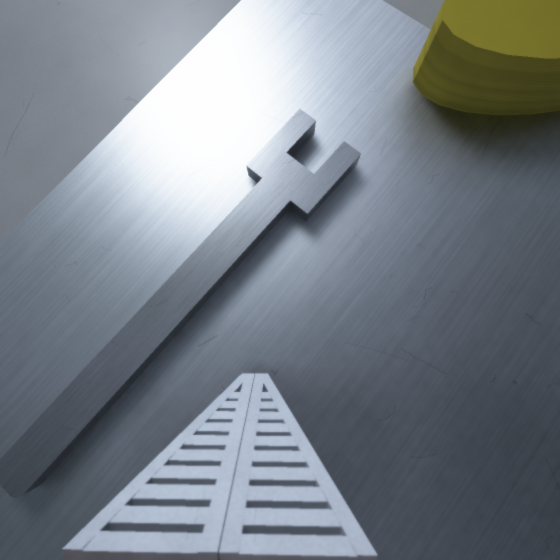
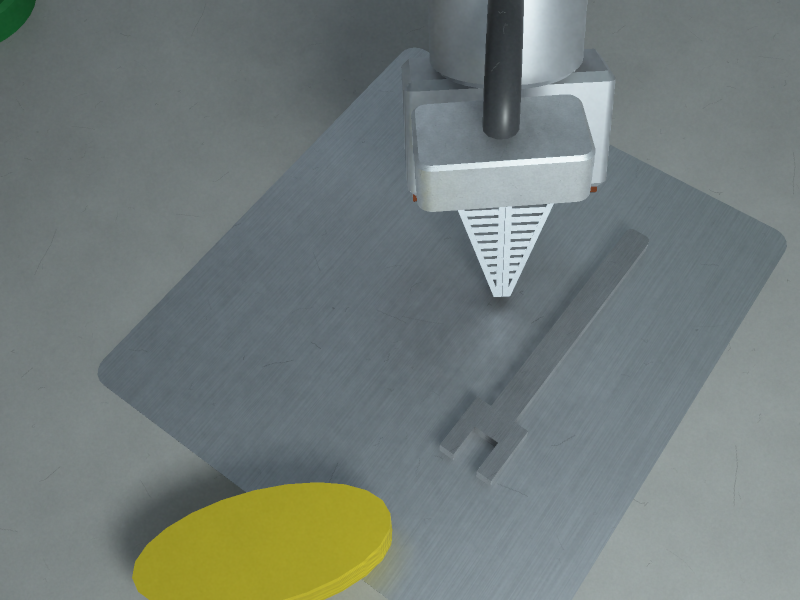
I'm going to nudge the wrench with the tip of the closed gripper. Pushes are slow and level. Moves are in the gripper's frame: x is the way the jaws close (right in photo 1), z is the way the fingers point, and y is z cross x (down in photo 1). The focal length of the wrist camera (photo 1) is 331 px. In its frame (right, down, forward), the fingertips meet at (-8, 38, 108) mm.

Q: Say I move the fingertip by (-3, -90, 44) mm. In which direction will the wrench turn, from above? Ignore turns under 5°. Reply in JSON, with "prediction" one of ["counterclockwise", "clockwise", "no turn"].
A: {"prediction": "counterclockwise"}
